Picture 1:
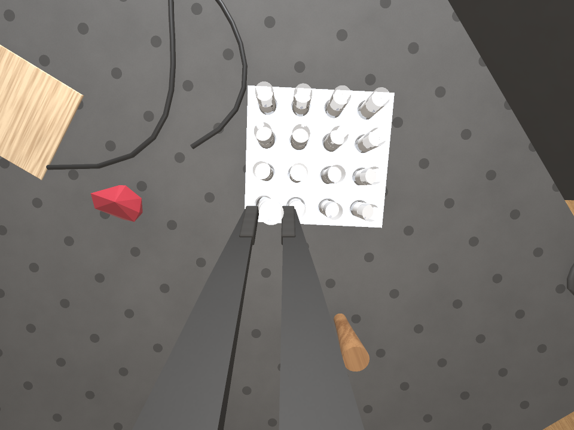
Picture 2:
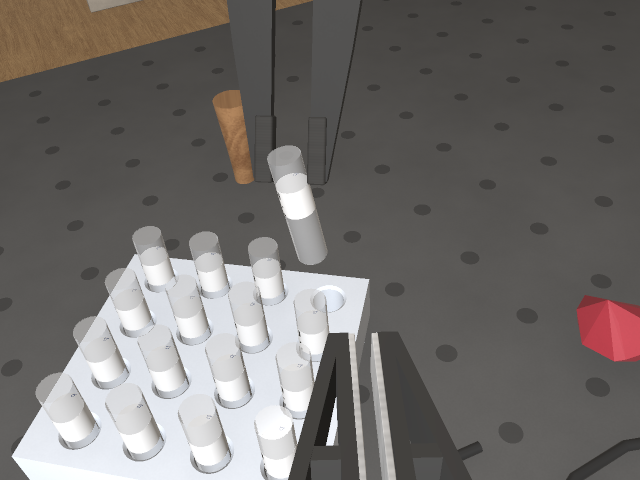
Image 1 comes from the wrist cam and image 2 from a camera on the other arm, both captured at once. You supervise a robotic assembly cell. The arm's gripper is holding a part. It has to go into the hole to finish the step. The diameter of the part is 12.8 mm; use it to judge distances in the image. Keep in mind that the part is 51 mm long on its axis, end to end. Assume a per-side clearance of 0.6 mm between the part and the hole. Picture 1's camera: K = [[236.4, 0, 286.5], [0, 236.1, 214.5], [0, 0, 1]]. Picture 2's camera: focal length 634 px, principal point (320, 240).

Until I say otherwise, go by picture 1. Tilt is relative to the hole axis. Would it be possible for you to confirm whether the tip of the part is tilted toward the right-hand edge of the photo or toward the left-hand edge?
It is tilted toward the left-hand edge.

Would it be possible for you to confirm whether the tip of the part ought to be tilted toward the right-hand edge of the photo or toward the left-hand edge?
It ought to be tilted toward the right-hand edge.

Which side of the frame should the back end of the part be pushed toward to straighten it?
Left

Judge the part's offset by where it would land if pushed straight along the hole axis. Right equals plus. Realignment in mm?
-4.7 mm

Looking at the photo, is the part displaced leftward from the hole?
No

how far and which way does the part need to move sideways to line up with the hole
4.7 mm left
